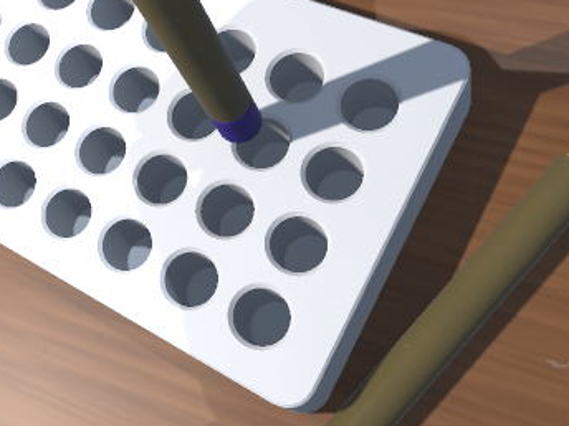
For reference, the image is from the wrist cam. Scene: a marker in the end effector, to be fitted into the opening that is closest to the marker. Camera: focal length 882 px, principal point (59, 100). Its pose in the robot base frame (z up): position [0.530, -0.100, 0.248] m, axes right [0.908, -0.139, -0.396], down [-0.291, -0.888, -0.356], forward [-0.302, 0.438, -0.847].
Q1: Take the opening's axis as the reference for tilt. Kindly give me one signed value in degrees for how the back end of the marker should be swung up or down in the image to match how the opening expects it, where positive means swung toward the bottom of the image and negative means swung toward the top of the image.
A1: +5°

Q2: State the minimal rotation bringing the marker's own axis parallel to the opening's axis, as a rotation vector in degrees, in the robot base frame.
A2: [5, 0, 0]

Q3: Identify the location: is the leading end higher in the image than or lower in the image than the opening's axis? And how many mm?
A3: higher, 2.9 mm

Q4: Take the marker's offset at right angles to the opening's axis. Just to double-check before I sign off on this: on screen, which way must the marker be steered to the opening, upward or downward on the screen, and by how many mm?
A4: Downward, 2.9 mm

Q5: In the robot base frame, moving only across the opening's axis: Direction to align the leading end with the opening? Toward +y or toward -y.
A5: -y

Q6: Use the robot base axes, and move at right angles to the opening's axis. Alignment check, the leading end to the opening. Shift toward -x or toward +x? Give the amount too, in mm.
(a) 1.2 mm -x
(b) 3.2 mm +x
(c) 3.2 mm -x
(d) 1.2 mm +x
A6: b

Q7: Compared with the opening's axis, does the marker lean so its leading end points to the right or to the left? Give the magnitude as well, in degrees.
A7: right, 1°

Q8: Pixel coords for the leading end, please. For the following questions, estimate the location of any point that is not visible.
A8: (240, 124)

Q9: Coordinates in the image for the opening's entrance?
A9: (261, 141)

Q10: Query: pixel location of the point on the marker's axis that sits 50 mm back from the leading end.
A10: (184, 30)

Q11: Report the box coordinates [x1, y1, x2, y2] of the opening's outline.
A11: [234, 116, 288, 167]

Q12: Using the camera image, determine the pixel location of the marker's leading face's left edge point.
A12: (222, 126)

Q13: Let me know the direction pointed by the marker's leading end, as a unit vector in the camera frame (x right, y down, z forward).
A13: [0.41, 0.43, 0.81]

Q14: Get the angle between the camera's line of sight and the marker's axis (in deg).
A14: 28°

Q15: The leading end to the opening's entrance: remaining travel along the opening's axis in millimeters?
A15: 7.6 mm

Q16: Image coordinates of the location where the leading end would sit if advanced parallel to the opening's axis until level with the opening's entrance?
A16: (246, 133)

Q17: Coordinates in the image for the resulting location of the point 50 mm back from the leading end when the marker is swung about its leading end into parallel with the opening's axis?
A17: (188, 46)
